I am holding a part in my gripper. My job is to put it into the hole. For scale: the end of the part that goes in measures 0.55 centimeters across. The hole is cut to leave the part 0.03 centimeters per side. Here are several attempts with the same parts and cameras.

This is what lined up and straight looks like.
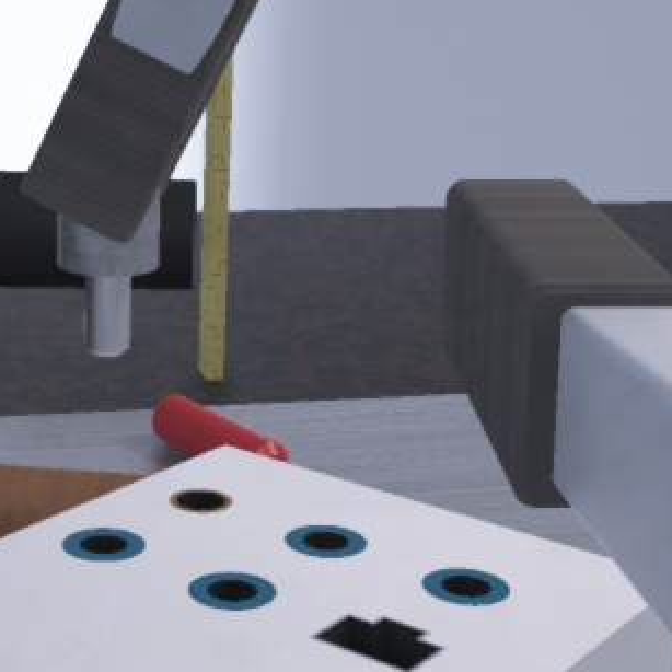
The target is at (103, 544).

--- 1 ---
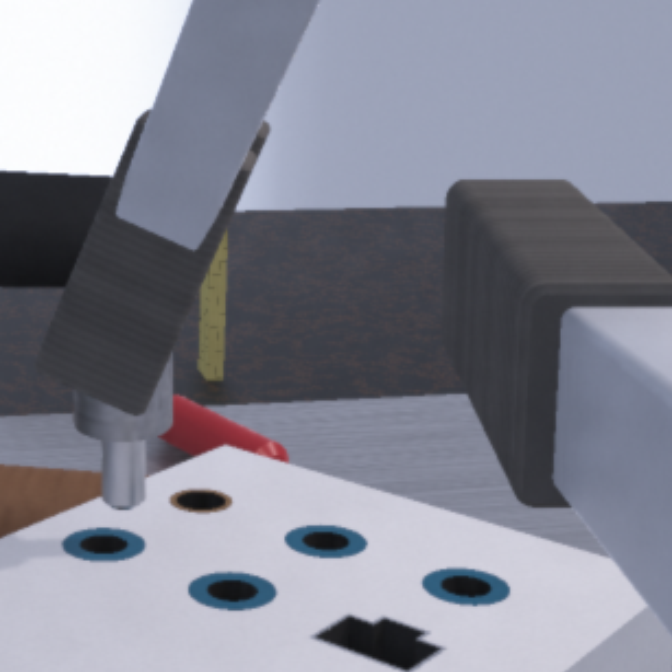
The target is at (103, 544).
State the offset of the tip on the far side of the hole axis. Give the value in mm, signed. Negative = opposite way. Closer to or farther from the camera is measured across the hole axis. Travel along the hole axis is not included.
-0.5
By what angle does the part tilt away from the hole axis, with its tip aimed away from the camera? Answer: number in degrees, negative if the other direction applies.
5
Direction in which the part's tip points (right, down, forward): [-0.01, 0.95, 0.30]

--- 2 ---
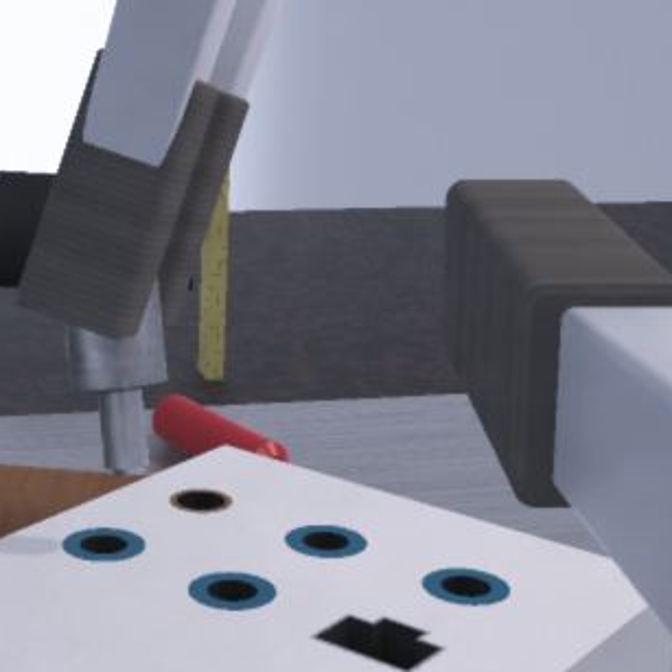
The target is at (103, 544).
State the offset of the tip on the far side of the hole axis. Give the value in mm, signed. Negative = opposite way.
-0.5
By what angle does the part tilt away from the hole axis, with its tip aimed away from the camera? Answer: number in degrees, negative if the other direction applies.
-14
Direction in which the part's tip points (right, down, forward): [0.09, 1.00, -0.01]

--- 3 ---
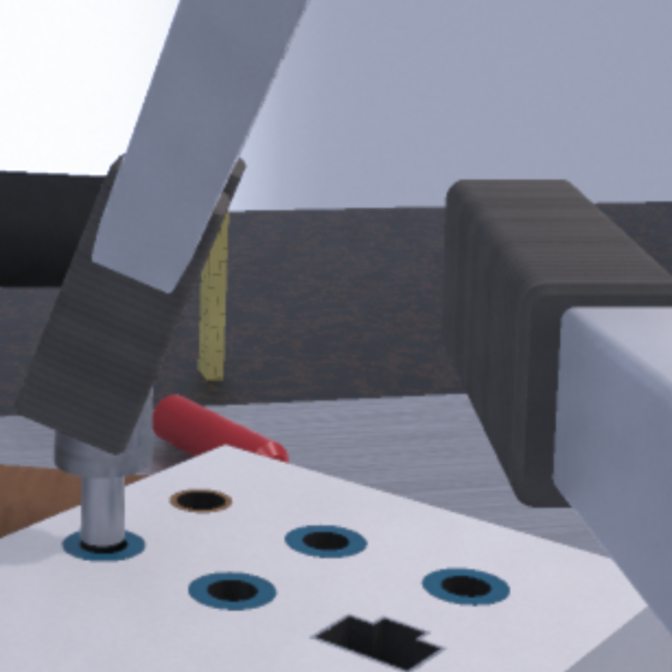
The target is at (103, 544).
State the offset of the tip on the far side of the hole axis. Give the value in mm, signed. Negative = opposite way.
0.1
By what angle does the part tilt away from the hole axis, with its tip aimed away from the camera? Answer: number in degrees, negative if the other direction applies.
0
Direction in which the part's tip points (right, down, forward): [-0.02, 0.97, 0.23]

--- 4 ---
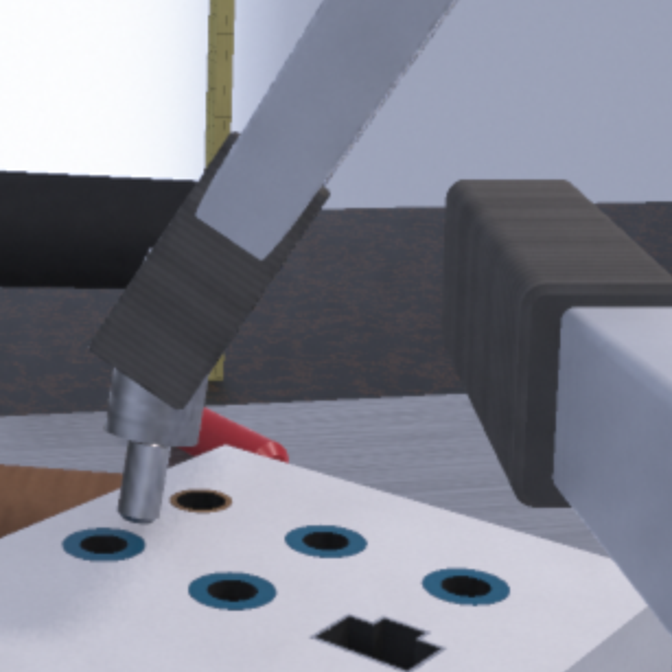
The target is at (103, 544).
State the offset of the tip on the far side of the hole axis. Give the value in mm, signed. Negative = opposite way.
4.7
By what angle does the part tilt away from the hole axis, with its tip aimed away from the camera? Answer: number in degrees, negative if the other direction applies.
-10
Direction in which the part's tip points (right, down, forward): [-0.16, 0.99, 0.05]

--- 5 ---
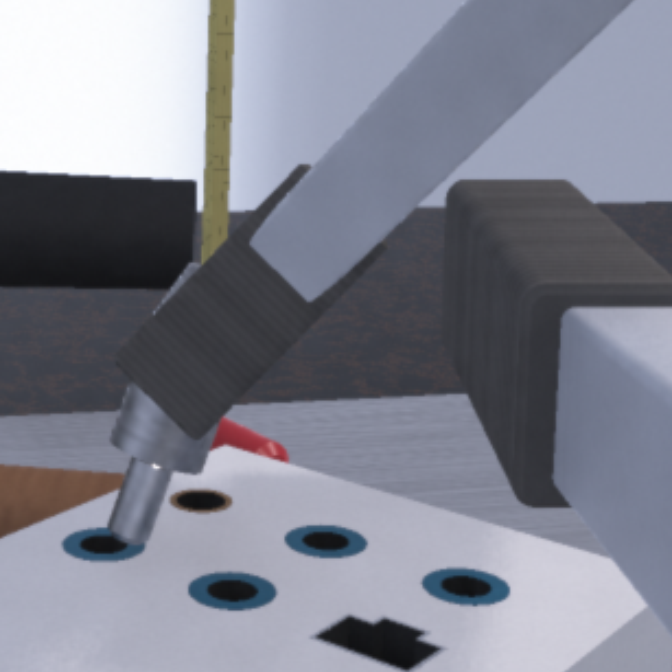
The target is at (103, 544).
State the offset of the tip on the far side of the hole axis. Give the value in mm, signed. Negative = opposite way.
-3.7
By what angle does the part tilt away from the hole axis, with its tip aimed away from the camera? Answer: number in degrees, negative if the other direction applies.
-8
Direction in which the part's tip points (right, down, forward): [-0.33, 0.94, 0.07]

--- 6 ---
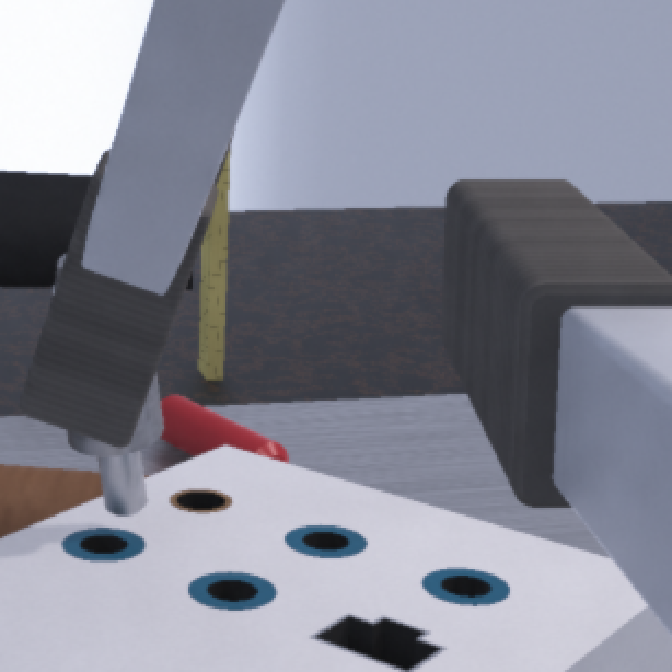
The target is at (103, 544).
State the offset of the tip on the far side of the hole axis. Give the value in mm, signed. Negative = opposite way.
4.3
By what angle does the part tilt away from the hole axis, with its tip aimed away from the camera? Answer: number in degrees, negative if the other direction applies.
9
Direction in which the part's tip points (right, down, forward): [0.11, 0.92, 0.37]

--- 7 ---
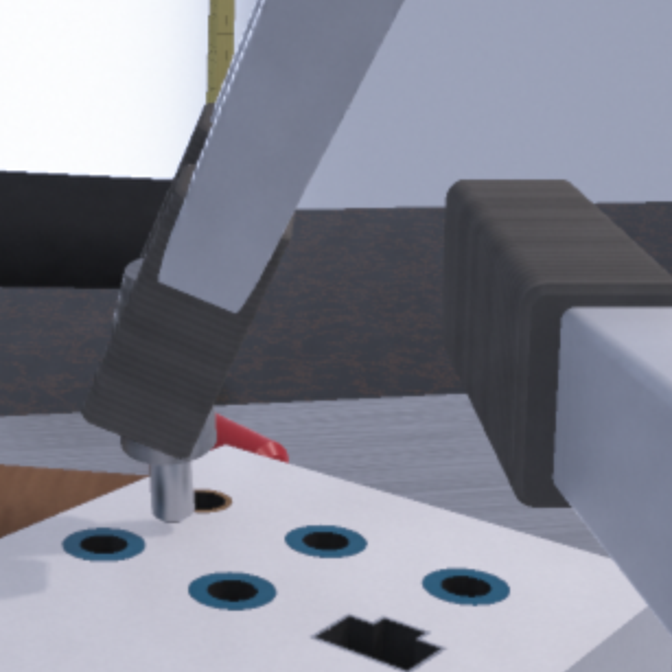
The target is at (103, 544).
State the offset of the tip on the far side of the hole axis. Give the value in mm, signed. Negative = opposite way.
5.8
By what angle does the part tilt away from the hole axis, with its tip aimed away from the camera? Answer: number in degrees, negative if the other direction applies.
10
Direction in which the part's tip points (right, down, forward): [0.05, 0.92, 0.39]
